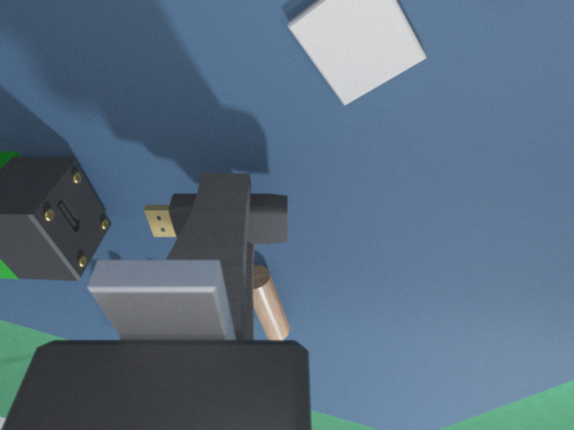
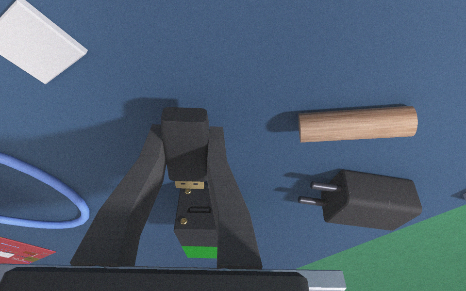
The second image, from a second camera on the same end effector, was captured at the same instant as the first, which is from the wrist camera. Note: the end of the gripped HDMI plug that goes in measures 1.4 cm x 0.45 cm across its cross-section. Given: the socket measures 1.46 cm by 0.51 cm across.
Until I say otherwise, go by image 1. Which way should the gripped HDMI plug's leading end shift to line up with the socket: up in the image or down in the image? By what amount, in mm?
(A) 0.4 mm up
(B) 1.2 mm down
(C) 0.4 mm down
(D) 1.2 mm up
D
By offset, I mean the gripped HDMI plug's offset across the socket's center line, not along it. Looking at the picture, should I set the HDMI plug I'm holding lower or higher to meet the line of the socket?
higher
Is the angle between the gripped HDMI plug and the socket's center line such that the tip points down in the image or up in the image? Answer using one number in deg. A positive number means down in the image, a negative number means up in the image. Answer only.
1
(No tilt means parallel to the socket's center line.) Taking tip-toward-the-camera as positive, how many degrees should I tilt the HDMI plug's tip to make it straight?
-9 degrees
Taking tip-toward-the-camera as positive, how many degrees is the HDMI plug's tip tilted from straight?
9 degrees
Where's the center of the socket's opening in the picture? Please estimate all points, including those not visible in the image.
(70, 214)
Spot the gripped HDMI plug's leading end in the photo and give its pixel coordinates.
(150, 219)
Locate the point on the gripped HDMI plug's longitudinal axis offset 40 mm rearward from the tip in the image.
(263, 219)
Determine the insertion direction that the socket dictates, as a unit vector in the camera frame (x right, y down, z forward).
[-0.99, -0.01, 0.15]
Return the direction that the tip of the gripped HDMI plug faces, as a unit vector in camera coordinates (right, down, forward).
[-1.00, 0.00, 0.00]
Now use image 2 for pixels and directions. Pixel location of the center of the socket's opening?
(199, 208)
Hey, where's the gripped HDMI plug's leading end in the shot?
(190, 185)
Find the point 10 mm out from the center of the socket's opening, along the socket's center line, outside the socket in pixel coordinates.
(196, 201)
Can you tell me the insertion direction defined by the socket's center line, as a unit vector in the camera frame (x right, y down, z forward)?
[0.05, 0.59, 0.81]
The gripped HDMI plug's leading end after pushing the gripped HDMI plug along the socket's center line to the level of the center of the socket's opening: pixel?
(198, 211)
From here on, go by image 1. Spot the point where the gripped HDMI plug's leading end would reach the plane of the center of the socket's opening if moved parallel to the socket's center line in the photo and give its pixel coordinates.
(67, 217)
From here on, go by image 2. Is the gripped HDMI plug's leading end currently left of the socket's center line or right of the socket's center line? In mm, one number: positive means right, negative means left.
-0.7
